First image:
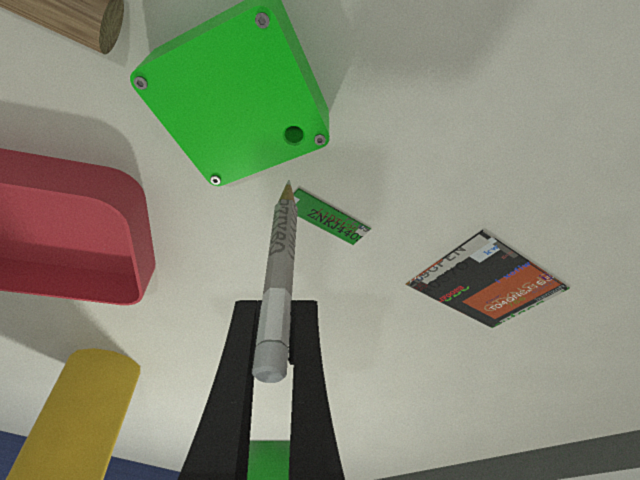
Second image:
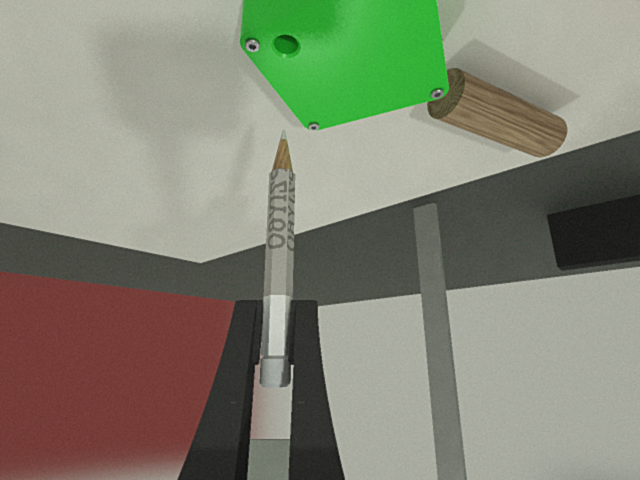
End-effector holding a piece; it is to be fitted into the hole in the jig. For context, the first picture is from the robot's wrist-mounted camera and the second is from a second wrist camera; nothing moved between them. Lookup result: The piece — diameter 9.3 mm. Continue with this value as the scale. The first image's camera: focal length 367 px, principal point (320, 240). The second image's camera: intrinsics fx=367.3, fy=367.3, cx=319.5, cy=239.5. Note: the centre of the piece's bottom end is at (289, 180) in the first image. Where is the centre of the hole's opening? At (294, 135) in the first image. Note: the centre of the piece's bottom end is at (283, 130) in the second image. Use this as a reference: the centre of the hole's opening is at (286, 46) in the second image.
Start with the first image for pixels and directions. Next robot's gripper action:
It's lined up and straight, so push it straight in.
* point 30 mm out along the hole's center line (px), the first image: (290, 168)
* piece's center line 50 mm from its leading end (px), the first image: (280, 266)
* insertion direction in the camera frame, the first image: [0.01, -0.71, 0.71]
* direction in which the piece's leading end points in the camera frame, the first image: [0.00, -0.71, 0.71]
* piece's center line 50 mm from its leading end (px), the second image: (279, 260)
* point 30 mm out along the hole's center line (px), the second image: (284, 109)
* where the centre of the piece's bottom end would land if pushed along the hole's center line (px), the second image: (286, 47)
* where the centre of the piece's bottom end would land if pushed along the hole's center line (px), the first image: (293, 135)
